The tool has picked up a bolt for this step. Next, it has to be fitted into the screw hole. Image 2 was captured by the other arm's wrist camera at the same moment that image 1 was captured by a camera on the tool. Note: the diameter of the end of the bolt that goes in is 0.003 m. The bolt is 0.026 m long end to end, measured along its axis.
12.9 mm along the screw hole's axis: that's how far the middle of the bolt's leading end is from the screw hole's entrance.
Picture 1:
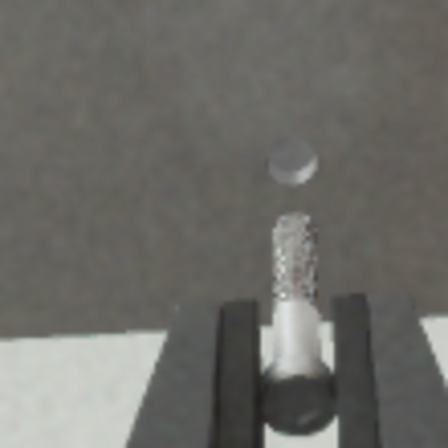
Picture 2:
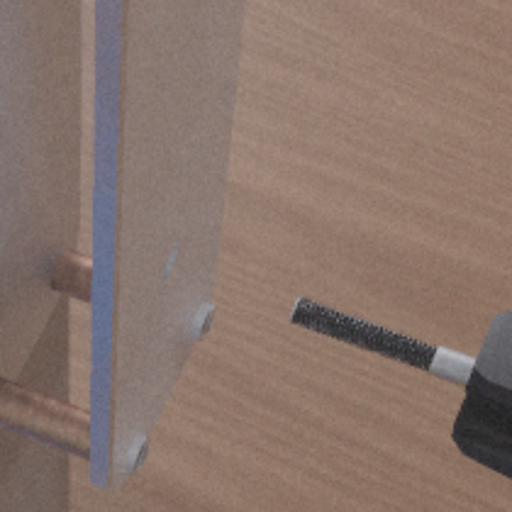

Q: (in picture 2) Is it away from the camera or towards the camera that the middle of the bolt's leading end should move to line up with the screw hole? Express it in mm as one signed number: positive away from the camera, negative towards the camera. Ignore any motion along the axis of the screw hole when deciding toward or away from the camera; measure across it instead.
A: 0.0

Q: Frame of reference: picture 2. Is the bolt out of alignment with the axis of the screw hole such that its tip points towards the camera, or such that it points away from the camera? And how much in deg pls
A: 0.0°
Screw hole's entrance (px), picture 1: (291, 161)
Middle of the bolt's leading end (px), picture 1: (294, 231)
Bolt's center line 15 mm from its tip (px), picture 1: (296, 326)
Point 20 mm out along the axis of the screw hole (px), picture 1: (294, 273)
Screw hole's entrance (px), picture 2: (170, 263)
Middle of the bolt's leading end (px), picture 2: (294, 309)
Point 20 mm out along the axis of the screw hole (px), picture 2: (365, 334)
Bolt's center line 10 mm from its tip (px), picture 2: (394, 345)
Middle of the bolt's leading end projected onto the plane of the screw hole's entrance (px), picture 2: (170, 264)
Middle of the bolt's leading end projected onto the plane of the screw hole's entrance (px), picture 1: (292, 162)

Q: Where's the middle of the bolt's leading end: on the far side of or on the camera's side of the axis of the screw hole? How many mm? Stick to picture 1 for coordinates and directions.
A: 0.1 mm to the far side
